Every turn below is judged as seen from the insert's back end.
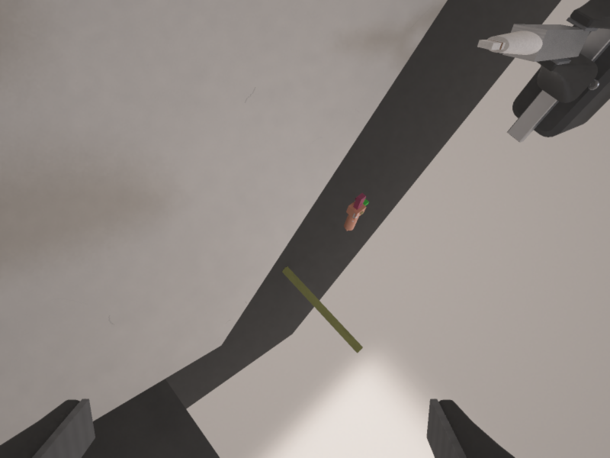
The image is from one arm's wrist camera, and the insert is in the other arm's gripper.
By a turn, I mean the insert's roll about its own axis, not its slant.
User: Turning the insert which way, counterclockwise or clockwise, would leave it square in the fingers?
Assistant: counterclockwise
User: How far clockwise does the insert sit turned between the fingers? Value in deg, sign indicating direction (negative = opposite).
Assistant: 18
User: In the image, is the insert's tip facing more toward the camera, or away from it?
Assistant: toward
